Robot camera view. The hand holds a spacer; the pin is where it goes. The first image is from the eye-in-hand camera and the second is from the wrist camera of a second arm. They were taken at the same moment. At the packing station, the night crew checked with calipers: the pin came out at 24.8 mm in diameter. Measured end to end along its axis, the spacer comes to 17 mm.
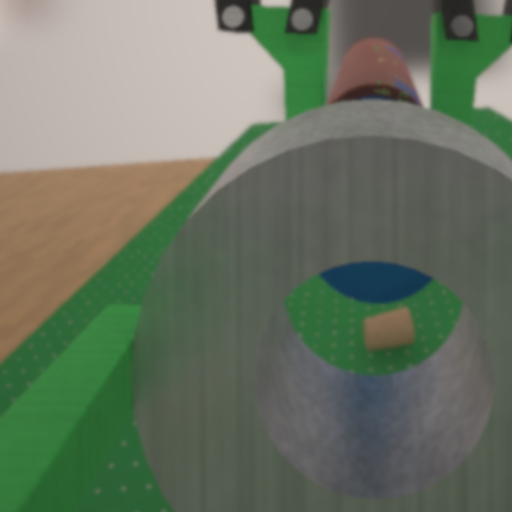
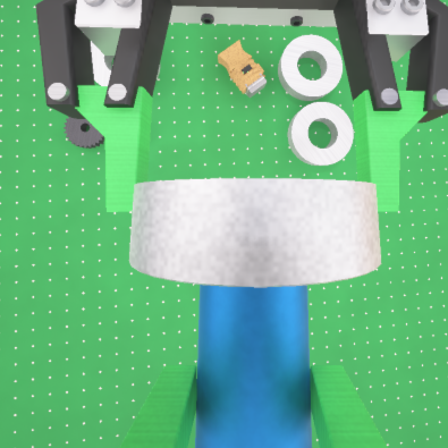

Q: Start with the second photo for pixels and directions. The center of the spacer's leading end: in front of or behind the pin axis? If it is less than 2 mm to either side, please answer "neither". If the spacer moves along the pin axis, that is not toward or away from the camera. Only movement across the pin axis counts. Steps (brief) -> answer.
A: The second photo: leading end at (255, 252), pin at (253, 268)
The first photo: leading end at (372, 285), pin at (376, 230)
Let g be the gap along the axis, d the offset away from the second photo's camera, and s the offset to the right in the second photo
s ≈ 0.4 mm
In the second photo it looks 3.9 mm out along the axis: 0.98 g + 0.22 d = 3.9
In the first photo it looks 7.8 mm out along the axis: 0.49 g + 0.87 d - 0.05 s = 7.8
Solving: g = 2.2 mm, d = 7.7 mm
So: behind
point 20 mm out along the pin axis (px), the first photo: (378, 322)
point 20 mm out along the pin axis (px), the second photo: (253, 183)
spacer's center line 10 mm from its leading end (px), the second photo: (255, 214)
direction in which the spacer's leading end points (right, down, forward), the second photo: [0.00, 0.99, -0.16]
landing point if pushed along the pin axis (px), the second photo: (255, 261)
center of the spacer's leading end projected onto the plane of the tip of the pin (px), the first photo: (372, 276)
